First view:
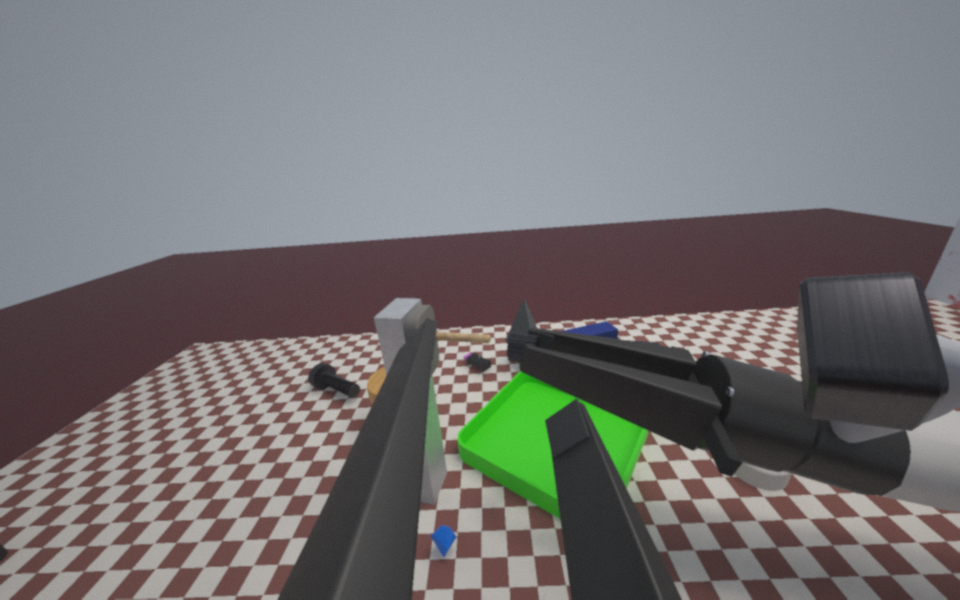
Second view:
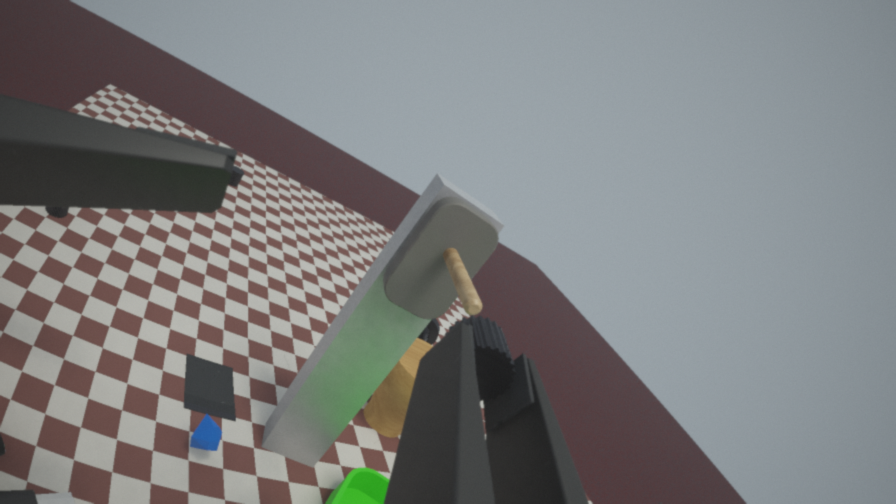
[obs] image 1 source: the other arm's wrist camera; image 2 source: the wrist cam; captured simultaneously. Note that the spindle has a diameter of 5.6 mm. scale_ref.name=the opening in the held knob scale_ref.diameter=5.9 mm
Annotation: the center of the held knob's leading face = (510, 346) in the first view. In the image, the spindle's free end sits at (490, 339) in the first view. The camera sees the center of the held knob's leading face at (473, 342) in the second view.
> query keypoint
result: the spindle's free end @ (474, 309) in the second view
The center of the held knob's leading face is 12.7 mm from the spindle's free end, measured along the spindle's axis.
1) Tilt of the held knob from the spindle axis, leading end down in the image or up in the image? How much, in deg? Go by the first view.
up, 4.1°

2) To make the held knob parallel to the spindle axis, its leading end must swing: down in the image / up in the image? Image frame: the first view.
down

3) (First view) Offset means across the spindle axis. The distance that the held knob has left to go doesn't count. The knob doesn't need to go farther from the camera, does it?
No, it doesn't.

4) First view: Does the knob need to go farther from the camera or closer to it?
Closer to the camera, by 1.9 mm.

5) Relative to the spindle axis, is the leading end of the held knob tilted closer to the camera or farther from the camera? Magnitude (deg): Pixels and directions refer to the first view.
farther, 7.0°

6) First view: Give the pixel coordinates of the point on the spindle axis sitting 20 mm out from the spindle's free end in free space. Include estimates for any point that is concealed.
(522, 341)

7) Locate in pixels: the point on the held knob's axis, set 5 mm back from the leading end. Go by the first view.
(518, 347)

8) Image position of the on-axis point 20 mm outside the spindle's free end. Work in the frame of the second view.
(490, 347)

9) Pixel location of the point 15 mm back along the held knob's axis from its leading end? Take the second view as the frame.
(480, 372)

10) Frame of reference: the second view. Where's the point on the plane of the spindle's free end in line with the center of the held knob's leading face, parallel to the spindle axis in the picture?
(464, 318)

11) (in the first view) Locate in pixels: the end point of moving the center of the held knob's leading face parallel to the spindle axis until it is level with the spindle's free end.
(490, 345)
